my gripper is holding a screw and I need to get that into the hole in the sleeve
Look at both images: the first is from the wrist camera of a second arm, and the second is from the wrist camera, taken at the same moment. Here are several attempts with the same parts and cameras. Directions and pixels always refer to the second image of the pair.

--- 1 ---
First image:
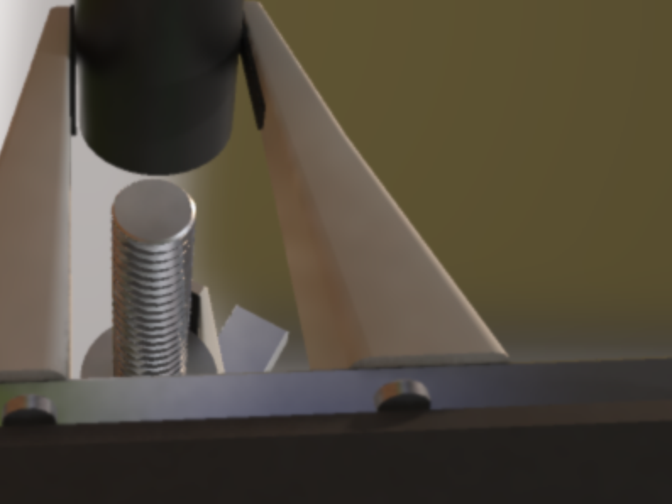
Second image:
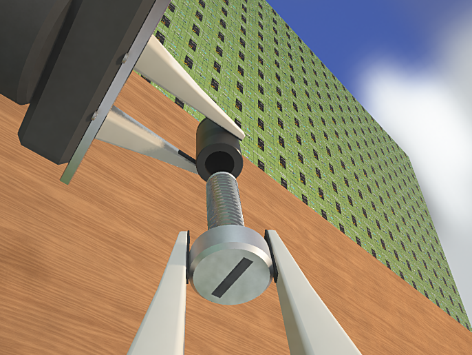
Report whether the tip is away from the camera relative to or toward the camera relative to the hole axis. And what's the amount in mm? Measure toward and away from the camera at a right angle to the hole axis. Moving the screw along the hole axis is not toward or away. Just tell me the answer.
0.0 mm
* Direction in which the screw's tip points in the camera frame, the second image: [-0.01, -0.58, 0.81]

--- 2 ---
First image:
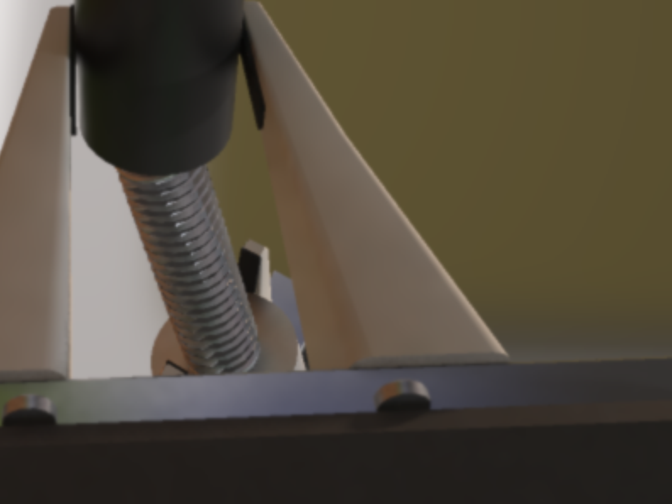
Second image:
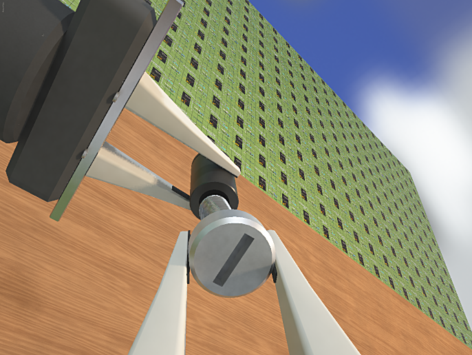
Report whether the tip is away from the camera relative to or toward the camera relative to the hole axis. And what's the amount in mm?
0.1 mm toward
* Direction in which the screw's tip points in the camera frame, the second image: [-0.07, -0.30, 0.95]

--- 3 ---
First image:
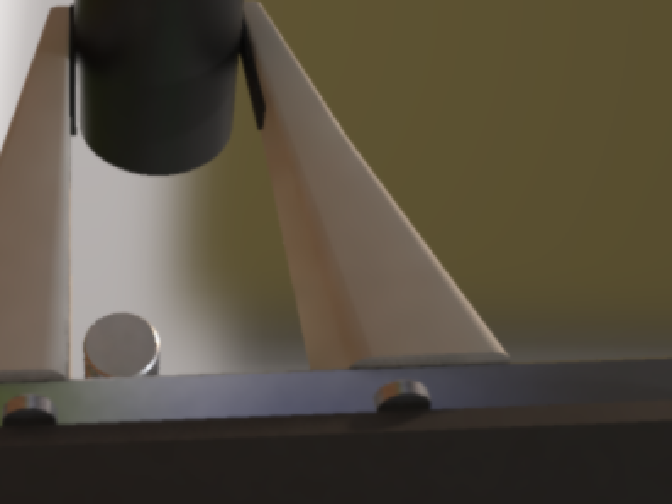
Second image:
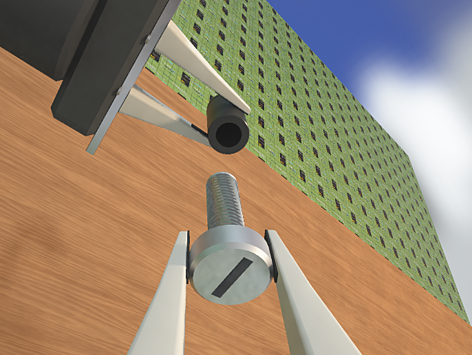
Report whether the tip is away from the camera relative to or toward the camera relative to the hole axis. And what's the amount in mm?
1.4 mm away
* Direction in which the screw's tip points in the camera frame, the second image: [-0.01, -0.58, 0.81]

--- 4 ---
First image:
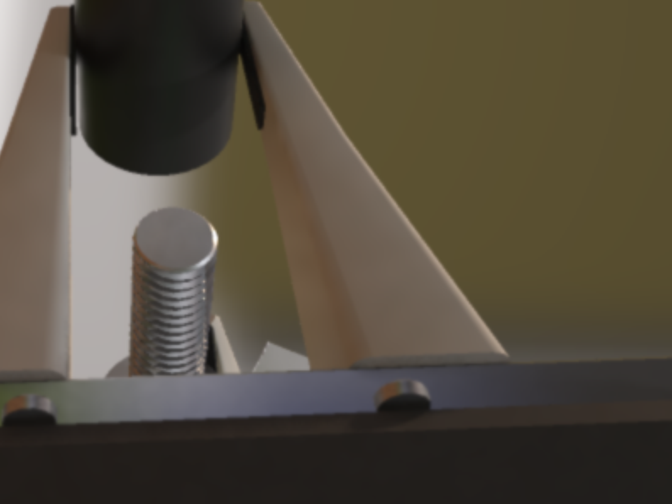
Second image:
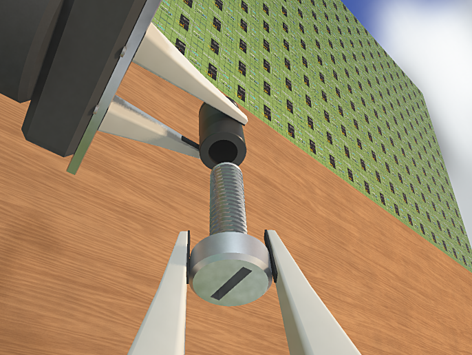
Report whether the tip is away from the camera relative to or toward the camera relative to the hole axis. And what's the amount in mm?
4.7 mm toward
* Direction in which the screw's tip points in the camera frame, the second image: [0.02, -0.69, 0.73]
